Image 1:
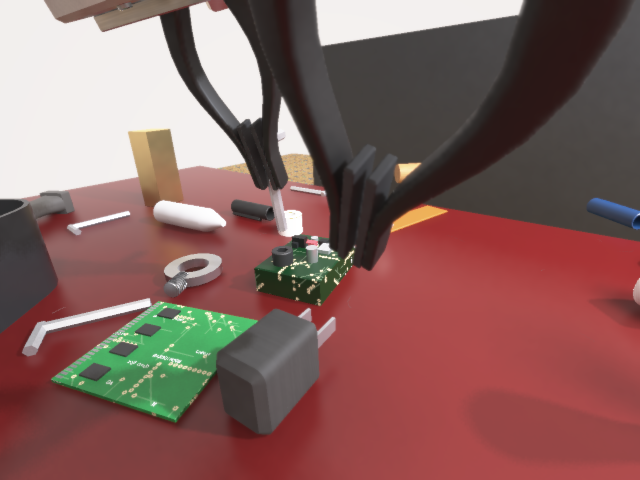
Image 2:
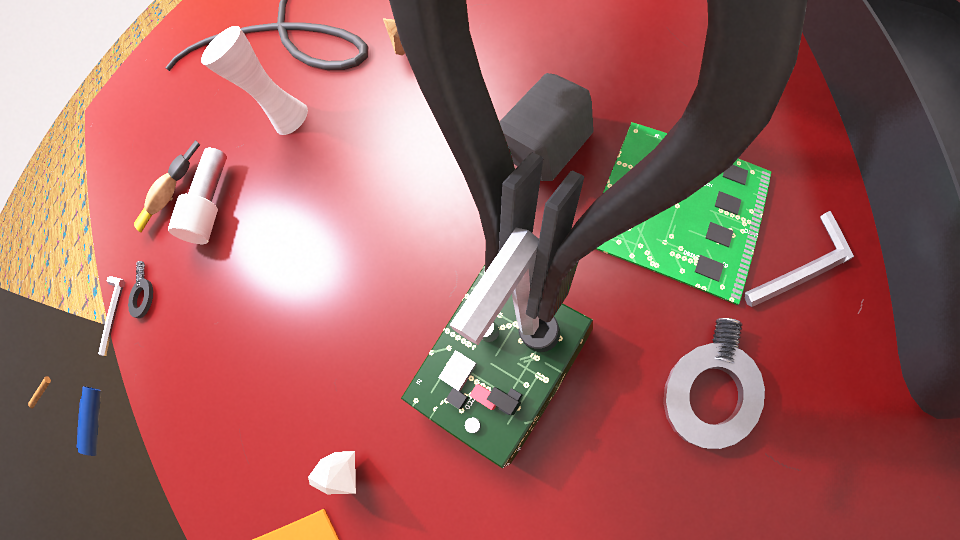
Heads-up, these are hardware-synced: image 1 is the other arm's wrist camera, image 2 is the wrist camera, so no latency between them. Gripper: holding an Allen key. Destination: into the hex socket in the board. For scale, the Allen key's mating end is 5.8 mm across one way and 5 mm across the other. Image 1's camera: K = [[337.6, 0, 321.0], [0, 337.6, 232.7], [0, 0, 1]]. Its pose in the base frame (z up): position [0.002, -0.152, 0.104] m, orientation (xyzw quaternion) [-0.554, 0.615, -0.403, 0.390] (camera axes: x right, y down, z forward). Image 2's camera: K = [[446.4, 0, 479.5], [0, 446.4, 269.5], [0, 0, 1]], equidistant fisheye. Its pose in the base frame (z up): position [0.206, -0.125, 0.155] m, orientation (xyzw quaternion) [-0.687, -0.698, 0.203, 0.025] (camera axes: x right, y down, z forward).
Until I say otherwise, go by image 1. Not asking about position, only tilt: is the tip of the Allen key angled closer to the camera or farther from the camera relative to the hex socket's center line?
Farther
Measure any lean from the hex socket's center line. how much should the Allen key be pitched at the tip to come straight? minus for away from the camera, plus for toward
+3°
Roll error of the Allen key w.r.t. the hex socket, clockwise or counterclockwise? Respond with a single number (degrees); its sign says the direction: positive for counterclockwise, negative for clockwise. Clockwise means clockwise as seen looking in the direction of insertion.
0
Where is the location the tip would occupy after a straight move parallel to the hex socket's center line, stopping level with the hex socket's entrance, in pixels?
(284, 248)
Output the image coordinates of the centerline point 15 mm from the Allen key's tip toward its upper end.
(277, 205)
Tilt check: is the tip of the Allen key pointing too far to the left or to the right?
right
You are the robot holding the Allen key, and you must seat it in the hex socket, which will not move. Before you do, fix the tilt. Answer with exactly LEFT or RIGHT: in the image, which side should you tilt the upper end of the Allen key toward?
RIGHT
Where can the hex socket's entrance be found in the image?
(282, 249)
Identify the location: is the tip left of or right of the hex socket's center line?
Right
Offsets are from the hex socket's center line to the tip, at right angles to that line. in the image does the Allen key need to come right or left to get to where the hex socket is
left
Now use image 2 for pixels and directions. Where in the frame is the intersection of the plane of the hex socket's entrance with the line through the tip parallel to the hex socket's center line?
(533, 333)
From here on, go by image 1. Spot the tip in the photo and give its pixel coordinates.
(282, 229)
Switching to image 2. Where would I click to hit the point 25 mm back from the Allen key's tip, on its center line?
(525, 296)
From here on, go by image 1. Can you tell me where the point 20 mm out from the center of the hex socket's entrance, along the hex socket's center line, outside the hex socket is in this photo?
(279, 216)
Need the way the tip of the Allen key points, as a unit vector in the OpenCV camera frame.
[0.14, 0.89, 0.43]
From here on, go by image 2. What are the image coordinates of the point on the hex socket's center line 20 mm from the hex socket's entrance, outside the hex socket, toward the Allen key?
(528, 313)
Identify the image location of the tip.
(528, 326)
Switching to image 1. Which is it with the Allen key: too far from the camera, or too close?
Too far from the camera, 1.6 mm.
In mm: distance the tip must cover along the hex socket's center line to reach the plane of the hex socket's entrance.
11.5 mm
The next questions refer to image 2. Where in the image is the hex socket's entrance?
(538, 328)
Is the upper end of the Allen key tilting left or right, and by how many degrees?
Right, 7 degrees
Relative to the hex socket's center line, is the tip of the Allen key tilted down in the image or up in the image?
Down
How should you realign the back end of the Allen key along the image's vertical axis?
Tilt it down
